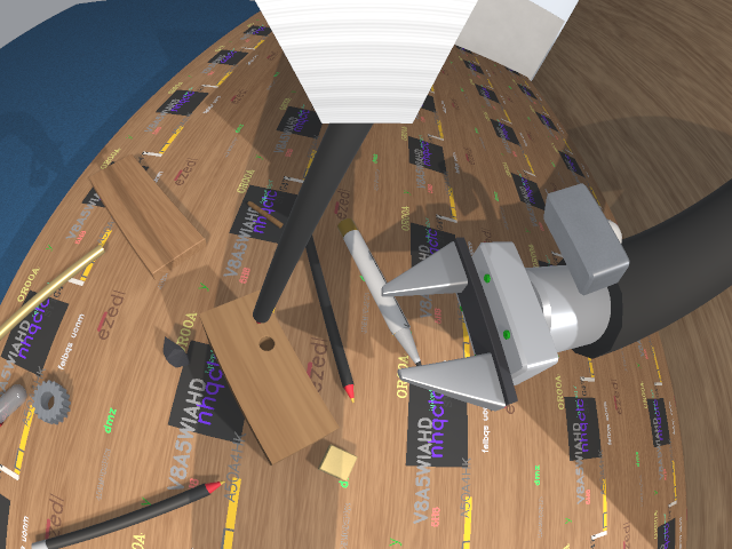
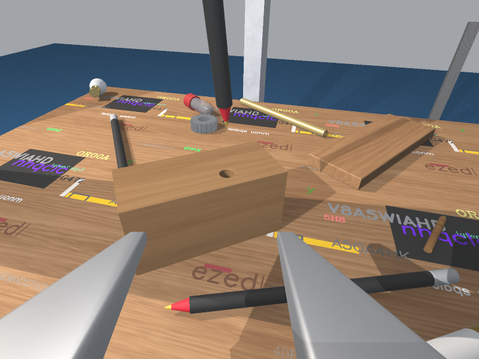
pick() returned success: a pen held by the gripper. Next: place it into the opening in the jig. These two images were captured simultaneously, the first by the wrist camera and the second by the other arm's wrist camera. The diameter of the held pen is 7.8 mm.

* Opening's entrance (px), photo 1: (266, 343)
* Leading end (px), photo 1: (257, 323)
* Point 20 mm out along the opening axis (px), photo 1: (267, 328)
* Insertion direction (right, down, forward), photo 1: [-0.25, 0.52, 0.81]
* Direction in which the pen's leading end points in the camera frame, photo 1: [-0.40, 0.45, 0.80]
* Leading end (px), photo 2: (226, 125)
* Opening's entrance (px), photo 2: (227, 173)
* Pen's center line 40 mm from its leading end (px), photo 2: (217, 41)
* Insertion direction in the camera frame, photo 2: [-0.01, 0.82, 0.58]
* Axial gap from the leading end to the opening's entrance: 25.9 mm
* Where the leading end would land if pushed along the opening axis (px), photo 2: (227, 168)
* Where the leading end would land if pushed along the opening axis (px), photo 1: (258, 343)
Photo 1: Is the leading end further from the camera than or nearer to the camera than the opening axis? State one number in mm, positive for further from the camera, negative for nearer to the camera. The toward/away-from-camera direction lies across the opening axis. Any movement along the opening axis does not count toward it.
-0.4
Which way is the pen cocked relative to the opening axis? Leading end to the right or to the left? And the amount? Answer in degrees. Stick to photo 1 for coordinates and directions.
Left, 8°
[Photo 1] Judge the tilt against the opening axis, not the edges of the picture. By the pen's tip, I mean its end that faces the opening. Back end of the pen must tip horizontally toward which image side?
Left
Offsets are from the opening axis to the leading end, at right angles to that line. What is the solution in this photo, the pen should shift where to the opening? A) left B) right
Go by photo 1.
B
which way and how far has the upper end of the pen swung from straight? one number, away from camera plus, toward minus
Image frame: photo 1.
-4°
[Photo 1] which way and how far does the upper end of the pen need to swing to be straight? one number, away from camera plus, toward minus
+4°
